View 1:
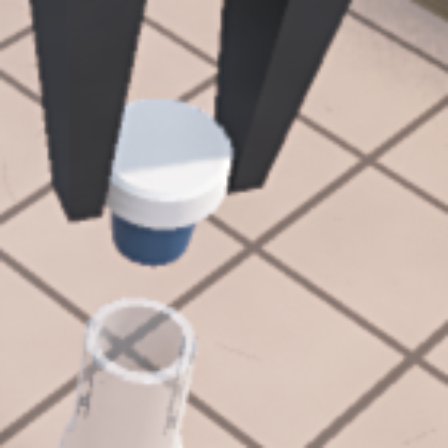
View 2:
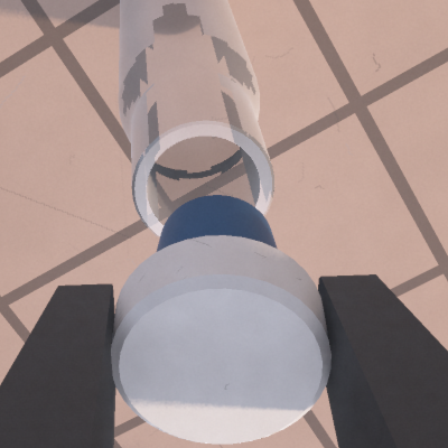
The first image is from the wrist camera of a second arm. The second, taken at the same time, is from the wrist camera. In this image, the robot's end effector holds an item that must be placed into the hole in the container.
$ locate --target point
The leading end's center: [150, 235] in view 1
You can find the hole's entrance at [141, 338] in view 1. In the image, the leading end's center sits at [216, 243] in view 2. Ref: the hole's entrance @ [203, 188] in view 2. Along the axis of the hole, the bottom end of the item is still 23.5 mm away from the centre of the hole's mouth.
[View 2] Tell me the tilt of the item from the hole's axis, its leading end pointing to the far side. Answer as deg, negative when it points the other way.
-4.6

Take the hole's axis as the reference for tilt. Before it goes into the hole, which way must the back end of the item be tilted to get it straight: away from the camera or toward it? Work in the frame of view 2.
The back end must be tilted 4.6° toward the camera.

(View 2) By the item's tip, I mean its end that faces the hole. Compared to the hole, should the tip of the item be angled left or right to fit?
Left.

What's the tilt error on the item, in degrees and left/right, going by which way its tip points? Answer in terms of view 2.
4.5° right

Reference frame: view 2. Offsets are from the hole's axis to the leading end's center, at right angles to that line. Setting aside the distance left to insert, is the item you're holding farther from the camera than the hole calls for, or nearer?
Nearer

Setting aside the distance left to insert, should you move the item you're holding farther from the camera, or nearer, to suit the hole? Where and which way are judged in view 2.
Farther
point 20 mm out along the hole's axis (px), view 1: [154, 263]
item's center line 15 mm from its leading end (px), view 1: [158, 179]
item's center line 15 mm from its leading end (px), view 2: [218, 317]
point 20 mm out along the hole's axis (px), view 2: [214, 254]
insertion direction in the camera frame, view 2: [0.00, -0.46, 0.89]
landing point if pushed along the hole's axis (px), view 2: [202, 166]
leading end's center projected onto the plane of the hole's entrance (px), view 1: [135, 324]
